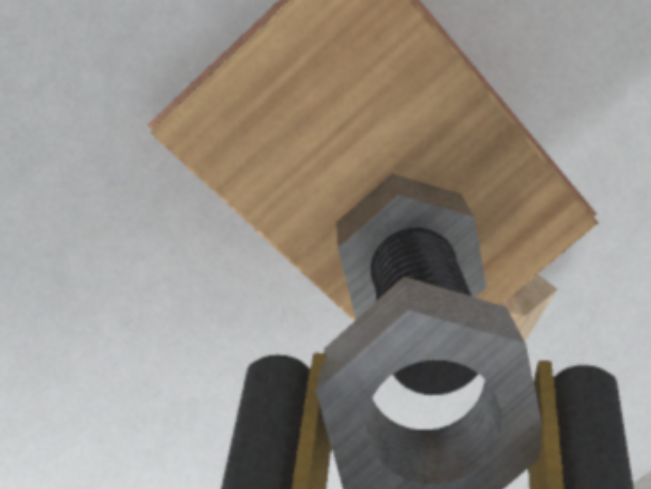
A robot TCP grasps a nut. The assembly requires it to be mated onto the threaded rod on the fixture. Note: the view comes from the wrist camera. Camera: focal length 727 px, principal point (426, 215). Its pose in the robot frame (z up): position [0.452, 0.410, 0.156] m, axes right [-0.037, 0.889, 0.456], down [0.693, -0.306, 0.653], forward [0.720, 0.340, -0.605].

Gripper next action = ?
Tilt the nut's rear end 9° farther from the camera, pivoting on its leading end. Shift the nut 3.1 mm right and 1.0 mm farther from the camera. Then guide it straight on.

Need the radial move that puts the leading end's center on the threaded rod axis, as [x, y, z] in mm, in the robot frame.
[0.3, 3.0, 1.2]

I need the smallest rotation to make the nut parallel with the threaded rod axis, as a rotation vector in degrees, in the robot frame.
[-3, 9, 1]

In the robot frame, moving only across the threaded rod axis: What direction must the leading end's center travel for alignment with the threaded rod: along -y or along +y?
+y

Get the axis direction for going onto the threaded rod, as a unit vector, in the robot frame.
[0.43, 0.30, -0.85]

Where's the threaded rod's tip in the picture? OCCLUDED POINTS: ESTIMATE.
(438, 353)

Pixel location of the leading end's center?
(426, 375)

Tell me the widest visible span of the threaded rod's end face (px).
98

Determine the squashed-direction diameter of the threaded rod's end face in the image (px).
84

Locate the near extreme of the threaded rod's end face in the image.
(427, 311)

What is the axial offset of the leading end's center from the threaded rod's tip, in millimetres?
7.4

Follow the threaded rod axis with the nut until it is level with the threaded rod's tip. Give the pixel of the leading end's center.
(421, 353)
